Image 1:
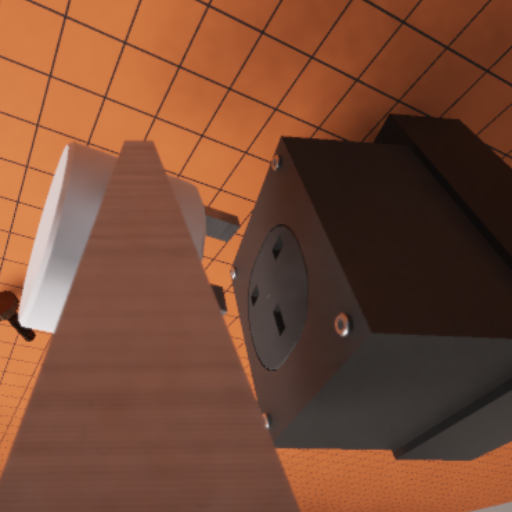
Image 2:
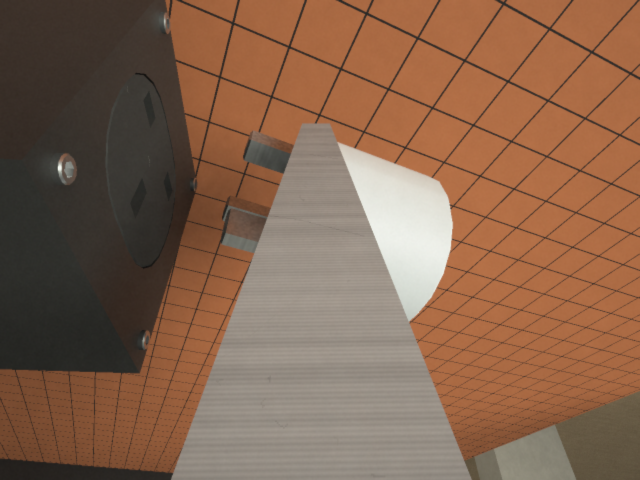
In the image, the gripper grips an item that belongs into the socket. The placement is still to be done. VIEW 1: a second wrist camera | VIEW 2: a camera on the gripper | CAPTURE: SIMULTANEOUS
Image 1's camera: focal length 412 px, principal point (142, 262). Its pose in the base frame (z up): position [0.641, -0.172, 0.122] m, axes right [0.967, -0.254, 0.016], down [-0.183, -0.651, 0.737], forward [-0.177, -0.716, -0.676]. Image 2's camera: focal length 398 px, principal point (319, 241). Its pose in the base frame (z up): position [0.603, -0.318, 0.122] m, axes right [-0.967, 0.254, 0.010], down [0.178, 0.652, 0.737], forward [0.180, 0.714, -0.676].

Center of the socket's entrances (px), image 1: (272, 297)
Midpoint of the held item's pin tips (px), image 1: (218, 281)
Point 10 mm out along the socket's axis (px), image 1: (238, 296)
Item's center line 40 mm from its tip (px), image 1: (75, 242)
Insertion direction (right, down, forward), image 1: [1.00, 0.05, 0.08]
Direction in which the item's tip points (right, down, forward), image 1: [0.92, 0.25, 0.31]
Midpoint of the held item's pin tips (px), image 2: (229, 203)
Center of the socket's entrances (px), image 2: (148, 175)
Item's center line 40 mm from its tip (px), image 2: (375, 247)
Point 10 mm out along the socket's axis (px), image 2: (193, 178)
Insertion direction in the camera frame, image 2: [-1.00, -0.06, -0.07]
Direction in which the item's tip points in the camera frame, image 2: [-0.92, -0.27, -0.29]
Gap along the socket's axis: 17.6 mm
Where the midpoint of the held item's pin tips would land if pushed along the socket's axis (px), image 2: (154, 198)
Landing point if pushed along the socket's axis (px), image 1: (280, 284)

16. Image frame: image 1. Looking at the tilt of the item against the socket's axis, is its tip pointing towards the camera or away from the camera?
Away

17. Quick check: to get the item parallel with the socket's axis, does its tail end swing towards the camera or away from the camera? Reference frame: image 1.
Away

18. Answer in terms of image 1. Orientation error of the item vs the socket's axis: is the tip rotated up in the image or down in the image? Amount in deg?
Down, 11°

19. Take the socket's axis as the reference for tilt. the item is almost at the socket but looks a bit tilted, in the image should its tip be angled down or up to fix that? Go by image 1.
its tip should be angled up.

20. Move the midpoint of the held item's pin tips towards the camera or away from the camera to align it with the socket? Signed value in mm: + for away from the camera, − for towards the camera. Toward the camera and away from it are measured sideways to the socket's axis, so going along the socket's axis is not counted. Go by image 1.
5.3

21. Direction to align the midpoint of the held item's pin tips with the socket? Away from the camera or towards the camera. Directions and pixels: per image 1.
Away
